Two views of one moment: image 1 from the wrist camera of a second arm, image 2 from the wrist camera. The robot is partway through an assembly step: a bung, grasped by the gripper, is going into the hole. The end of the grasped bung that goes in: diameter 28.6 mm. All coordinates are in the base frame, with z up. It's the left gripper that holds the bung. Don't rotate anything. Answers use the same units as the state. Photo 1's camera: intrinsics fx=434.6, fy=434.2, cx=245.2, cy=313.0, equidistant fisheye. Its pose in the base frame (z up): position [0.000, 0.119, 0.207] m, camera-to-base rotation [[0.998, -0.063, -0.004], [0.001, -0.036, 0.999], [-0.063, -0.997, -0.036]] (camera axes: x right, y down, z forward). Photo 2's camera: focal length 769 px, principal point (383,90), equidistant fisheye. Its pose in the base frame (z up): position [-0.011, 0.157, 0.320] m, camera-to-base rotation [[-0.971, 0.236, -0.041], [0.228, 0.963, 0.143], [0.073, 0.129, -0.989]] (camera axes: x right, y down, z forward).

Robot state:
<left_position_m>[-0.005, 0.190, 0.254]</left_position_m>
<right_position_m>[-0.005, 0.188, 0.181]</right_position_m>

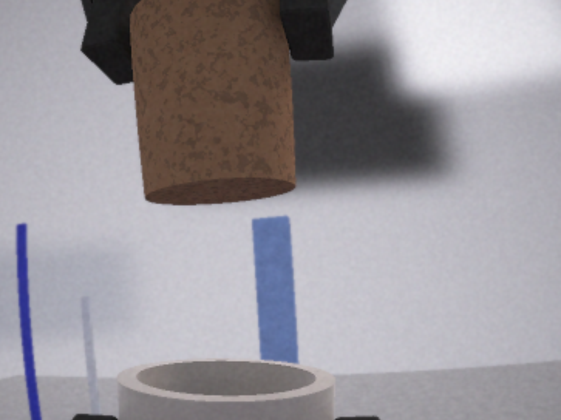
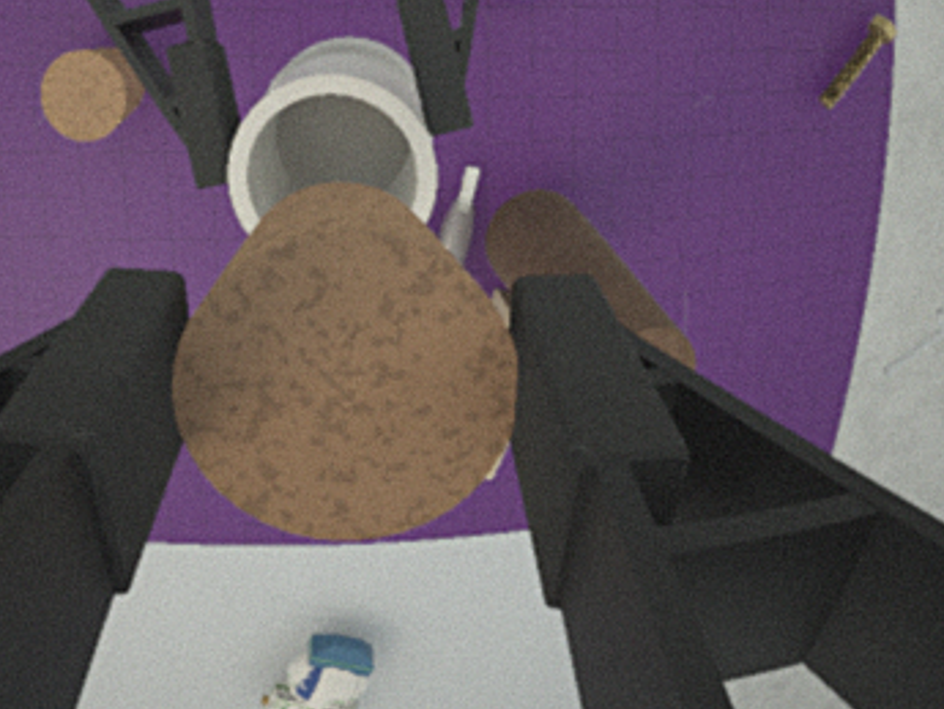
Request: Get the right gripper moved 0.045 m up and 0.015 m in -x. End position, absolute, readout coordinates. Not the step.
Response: [-0.020, 0.188, 0.226]
